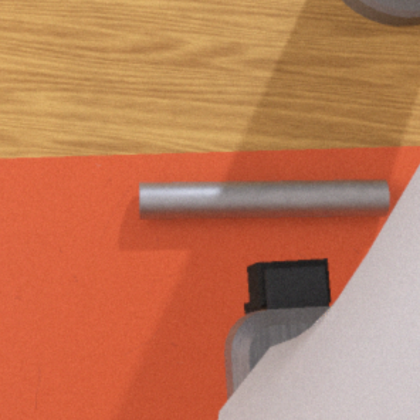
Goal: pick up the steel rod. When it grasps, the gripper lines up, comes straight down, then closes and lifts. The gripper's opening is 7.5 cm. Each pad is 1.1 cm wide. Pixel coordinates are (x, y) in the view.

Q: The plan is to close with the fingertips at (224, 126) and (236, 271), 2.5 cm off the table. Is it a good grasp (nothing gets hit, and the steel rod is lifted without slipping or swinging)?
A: No.
